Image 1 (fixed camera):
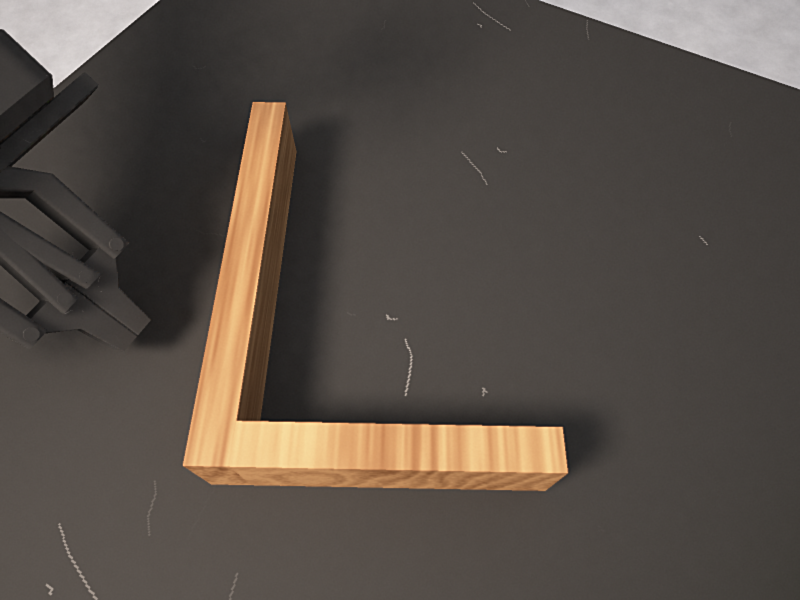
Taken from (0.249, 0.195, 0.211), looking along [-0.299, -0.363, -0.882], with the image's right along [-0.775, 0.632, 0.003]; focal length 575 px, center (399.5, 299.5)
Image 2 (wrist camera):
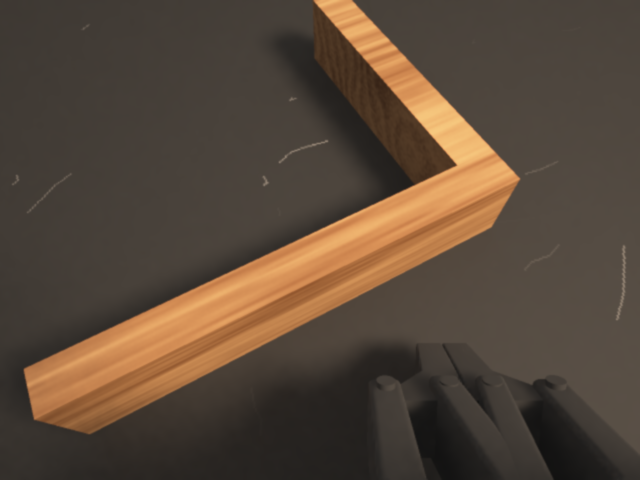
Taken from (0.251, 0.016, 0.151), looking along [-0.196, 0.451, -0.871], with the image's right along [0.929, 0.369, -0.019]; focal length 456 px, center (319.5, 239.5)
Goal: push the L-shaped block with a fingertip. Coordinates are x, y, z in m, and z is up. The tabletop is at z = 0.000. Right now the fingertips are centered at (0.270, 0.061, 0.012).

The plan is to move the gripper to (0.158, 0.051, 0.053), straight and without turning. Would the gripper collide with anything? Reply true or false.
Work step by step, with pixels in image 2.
Path of the gripper's tip: (440, 366) to (44, 207)
Height above the table: 0.012 m to 0.053 m
After 0.043 m, a finger hits the L-shaped block at (282, 296).
Answer: true

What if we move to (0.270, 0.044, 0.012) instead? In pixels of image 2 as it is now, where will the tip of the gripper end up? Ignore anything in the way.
(426, 420)

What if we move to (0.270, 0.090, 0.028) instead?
(476, 261)
